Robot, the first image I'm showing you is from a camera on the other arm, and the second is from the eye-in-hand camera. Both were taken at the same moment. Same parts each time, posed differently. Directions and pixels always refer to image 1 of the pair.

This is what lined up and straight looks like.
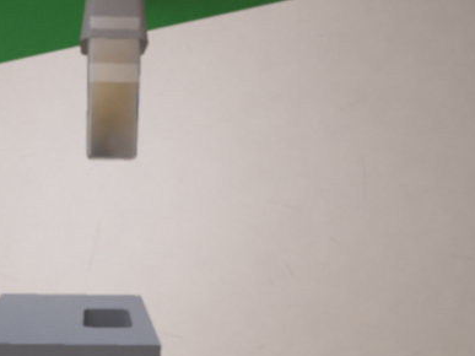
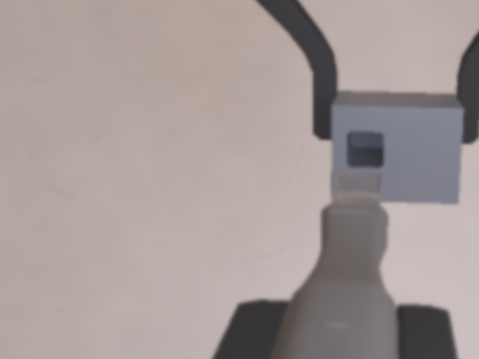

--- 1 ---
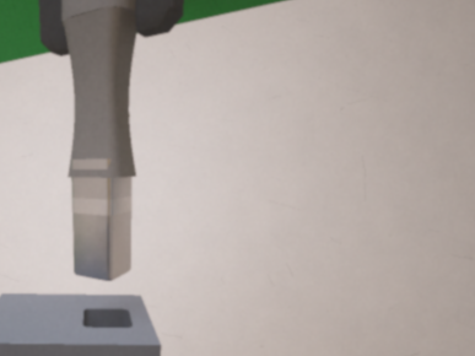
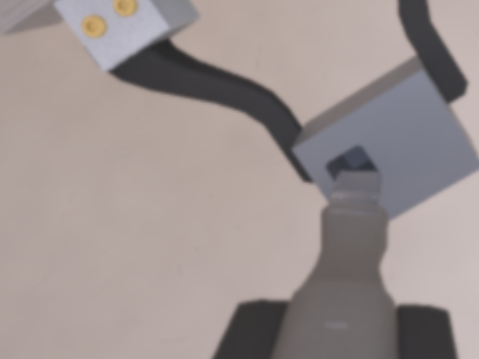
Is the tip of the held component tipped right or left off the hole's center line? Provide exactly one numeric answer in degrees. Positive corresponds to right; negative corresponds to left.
+1
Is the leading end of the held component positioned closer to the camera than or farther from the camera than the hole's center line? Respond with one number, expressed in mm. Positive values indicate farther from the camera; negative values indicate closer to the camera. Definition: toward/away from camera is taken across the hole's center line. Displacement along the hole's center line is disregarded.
+1.6
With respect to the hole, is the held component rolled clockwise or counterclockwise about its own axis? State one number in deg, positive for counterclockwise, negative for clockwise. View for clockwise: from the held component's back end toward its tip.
-34
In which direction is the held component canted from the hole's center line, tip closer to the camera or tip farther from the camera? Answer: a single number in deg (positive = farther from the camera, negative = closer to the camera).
+2
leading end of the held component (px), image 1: [102, 272]
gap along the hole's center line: 8.3 mm

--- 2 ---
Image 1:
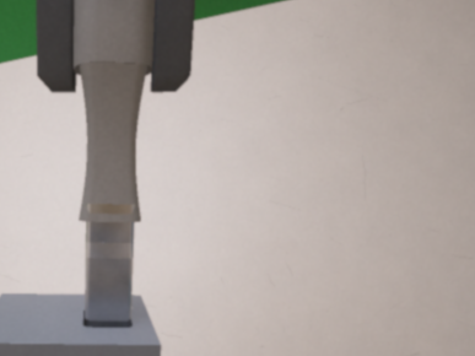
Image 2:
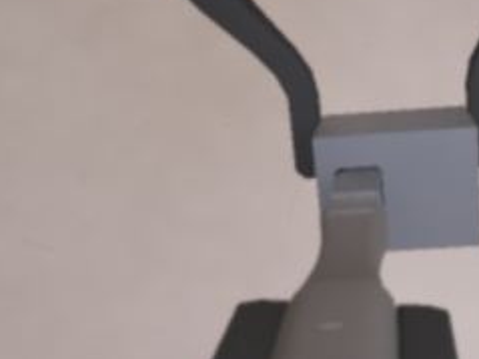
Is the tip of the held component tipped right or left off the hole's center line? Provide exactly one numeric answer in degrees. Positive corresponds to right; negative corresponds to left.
0
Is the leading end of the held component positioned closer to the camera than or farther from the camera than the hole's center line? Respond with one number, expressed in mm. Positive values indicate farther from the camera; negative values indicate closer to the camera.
+0.2
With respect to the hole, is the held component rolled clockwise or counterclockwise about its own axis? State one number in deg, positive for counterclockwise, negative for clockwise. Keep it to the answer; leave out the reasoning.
0
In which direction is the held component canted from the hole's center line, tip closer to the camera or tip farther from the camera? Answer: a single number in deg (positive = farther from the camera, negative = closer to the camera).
0
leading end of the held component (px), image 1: [107, 312]
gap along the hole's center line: 0.8 mm
